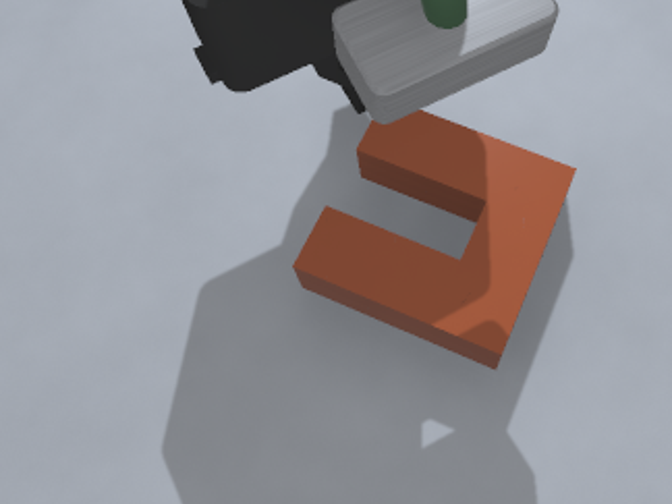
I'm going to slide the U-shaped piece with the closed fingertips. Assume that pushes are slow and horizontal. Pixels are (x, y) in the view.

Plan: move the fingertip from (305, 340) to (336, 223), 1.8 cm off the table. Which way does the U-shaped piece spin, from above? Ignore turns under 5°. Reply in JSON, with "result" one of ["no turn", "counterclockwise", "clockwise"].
{"result": "clockwise"}
